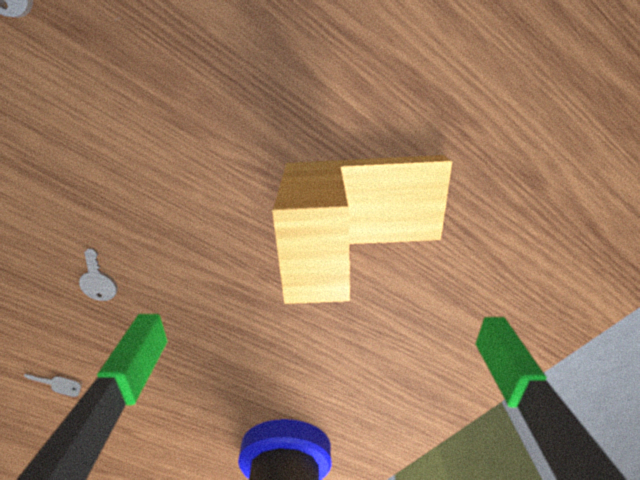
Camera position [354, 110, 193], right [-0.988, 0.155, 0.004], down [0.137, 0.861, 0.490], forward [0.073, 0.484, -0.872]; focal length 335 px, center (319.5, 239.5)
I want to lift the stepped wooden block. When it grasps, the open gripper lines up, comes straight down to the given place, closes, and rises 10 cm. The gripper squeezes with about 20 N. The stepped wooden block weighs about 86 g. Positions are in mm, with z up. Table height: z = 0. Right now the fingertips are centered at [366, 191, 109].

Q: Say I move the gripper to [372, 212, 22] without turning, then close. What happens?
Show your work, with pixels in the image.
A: Open fingertips: [227, 250] and [405, 251]
Their height above the table: 22 mm
Way in: clear.
The fingers overlap it by 45 mm from their tips.
Width at the pads: 31 mm
Once gripped, the pads press on it head-on.
Weight: about 86 g
Center of mass: [337, 217], 27 mm horizontally from the middle of where it's gripped
The pads can hold that.
Answer: It's held firmly, and lifts cleanly.
